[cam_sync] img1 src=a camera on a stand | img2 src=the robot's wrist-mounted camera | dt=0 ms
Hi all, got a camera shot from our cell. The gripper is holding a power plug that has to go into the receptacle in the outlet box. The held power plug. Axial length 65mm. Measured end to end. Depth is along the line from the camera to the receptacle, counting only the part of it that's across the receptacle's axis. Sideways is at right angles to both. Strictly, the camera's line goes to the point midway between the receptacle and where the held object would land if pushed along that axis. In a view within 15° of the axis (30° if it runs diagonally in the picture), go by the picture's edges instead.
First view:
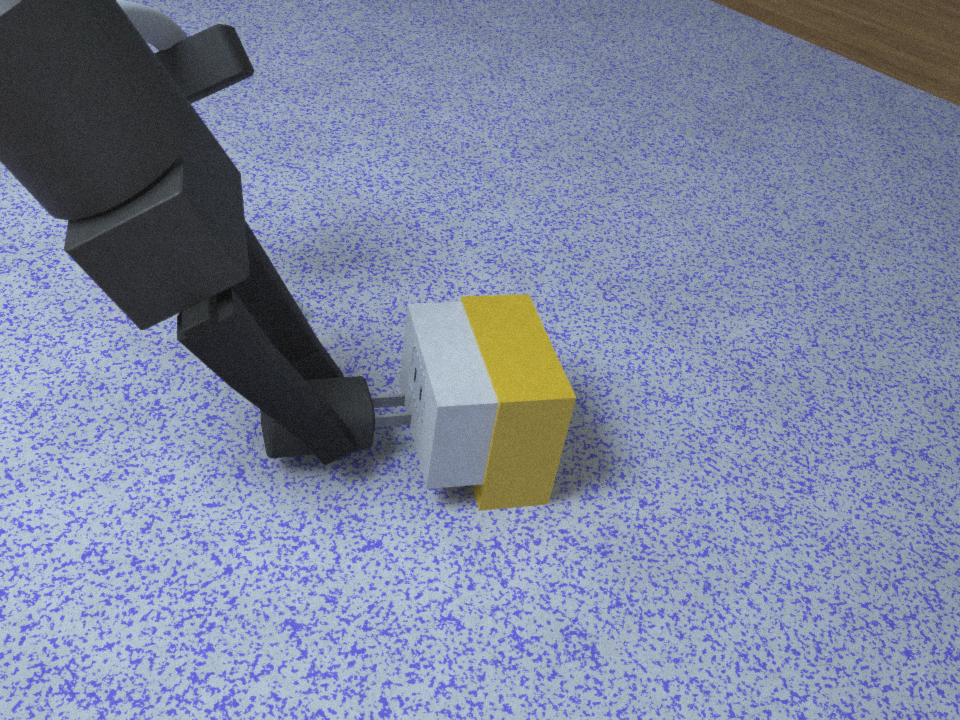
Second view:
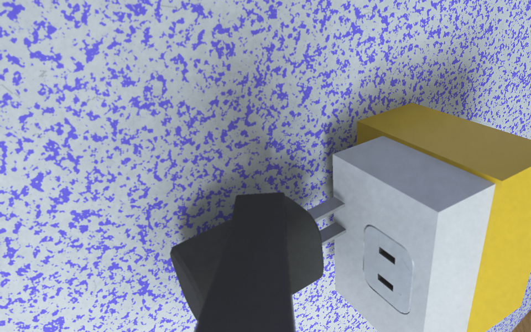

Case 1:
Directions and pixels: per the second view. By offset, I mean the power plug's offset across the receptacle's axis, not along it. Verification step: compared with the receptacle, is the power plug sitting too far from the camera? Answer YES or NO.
YES
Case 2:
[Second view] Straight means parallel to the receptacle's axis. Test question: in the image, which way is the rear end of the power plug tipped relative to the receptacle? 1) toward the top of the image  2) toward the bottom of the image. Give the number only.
2
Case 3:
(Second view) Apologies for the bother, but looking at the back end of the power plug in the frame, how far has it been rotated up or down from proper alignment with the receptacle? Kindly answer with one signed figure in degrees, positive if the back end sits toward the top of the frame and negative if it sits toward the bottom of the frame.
-3.7°
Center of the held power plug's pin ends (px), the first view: (407, 409)
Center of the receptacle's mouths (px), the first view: (417, 384)
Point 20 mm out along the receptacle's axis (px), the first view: (372, 386)
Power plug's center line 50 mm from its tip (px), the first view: (299, 417)
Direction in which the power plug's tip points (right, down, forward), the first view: [0.94, -0.06, 0.32]
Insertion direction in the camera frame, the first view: [0.96, -0.05, 0.26]
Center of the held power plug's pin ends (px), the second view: (341, 214)
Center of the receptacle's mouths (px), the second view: (386, 269)
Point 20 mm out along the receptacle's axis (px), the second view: (342, 293)
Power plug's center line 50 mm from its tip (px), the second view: (229, 273)
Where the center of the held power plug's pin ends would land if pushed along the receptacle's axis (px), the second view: (342, 213)
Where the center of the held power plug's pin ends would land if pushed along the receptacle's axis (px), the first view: (408, 408)
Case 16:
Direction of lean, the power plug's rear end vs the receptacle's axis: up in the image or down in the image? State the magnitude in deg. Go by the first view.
Down, 1.0°
